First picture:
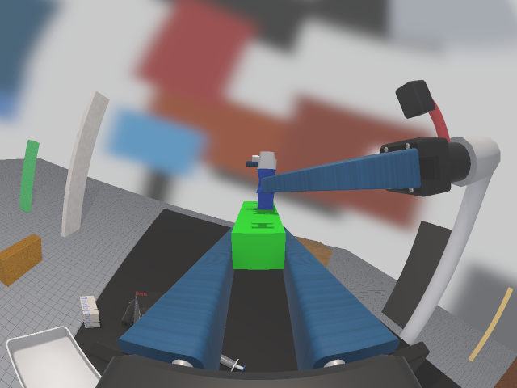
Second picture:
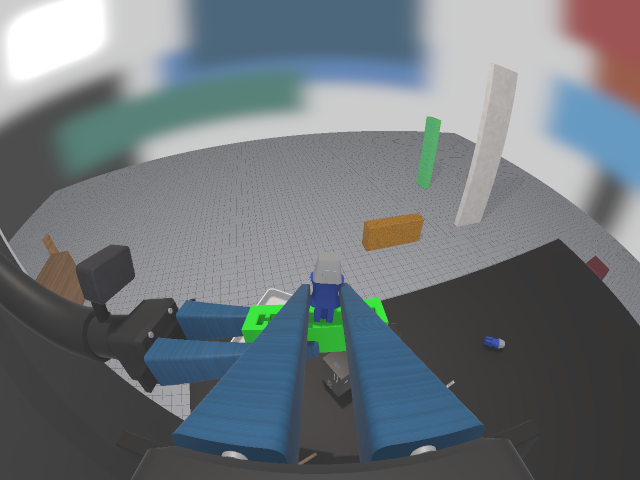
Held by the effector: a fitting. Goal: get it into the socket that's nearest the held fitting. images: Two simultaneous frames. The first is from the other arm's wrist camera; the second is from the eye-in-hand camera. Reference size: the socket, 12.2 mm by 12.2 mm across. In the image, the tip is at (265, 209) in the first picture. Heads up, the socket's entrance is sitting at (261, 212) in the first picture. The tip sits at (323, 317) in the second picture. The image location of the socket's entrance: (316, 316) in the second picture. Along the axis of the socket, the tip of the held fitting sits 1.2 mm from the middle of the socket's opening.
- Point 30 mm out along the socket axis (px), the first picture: (261, 171)
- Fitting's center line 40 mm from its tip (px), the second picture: (328, 261)
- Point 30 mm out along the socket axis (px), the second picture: (311, 276)
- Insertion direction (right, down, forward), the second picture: [0.08, 0.94, 0.33]
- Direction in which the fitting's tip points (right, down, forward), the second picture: [-0.08, 0.93, 0.37]
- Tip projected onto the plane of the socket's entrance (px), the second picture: (323, 318)
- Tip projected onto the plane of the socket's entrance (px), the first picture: (265, 210)
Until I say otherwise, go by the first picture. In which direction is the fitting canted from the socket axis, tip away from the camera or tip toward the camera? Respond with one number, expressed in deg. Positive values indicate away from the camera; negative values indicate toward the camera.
-9
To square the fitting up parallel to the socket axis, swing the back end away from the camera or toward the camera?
Toward
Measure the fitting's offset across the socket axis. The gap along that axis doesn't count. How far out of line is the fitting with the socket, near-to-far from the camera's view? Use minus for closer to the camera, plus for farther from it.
+4.7 mm
